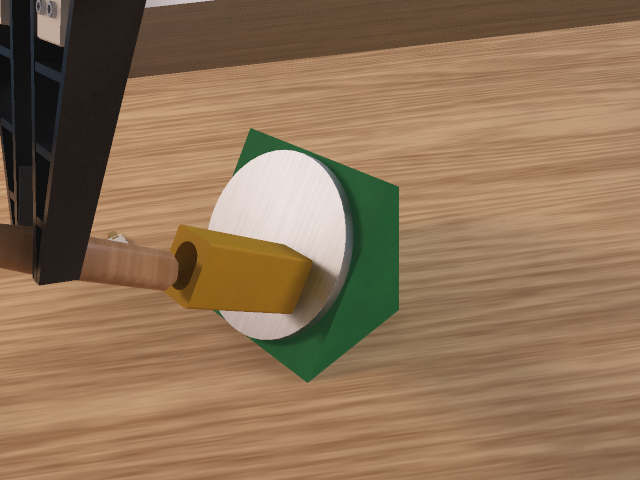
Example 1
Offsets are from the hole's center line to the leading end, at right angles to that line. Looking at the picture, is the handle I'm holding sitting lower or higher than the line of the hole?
lower

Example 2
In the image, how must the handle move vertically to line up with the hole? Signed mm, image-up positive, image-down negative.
+3.2 mm

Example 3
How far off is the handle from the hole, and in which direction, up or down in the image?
3.2 mm down

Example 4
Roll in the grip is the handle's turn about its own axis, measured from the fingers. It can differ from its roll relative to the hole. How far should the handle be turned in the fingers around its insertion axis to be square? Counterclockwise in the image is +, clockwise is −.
-25°

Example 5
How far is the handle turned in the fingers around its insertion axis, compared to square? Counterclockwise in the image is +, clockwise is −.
25°

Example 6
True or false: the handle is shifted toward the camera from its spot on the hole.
False

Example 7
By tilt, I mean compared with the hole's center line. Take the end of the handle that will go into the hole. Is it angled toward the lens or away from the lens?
Toward the lens

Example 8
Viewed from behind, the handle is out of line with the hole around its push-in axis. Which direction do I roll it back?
Clockwise

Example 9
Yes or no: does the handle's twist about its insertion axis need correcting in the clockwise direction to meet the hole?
Yes

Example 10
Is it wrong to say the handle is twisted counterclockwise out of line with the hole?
No

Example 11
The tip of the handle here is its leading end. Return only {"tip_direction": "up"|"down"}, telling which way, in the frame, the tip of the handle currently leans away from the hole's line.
{"tip_direction": "down"}
